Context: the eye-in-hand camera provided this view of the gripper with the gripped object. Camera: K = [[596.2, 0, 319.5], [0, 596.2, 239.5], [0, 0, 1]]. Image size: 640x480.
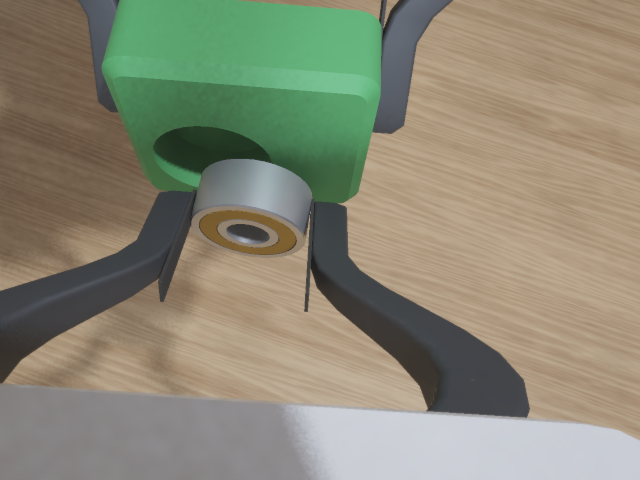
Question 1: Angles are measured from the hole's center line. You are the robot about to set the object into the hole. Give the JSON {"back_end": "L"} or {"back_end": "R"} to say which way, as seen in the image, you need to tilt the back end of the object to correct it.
{"back_end": "R"}

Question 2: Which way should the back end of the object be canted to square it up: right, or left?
It should be canted right.

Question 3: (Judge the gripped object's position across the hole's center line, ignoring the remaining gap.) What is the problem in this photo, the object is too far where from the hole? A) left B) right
B

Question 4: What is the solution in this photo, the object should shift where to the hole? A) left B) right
A

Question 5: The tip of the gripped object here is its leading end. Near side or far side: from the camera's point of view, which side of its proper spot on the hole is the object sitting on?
Far side

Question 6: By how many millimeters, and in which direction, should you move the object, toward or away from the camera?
4 mm toward the camera
